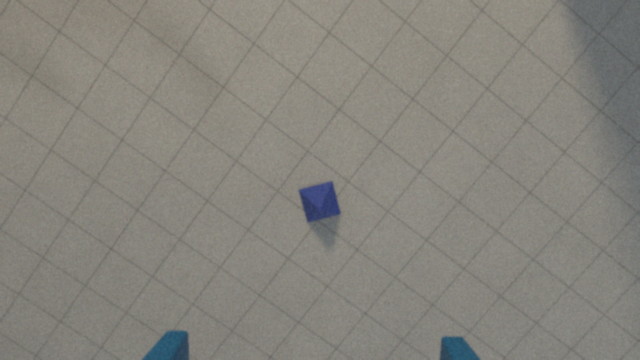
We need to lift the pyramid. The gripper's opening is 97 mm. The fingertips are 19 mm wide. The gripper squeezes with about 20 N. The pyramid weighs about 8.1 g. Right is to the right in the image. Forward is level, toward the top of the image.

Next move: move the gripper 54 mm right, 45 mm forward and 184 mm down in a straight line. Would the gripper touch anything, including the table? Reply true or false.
false
